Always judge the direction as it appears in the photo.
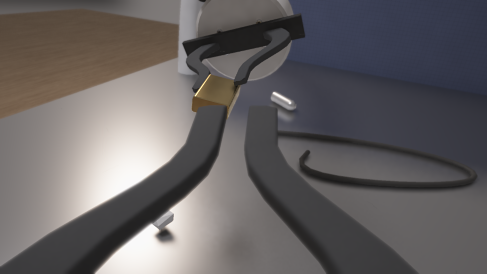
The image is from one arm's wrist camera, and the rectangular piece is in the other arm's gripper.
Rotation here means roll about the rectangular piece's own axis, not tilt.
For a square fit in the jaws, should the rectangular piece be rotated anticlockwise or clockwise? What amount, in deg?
Anticlockwise, 27°
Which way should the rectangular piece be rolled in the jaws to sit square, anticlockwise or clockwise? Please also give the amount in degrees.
Anticlockwise, 27°
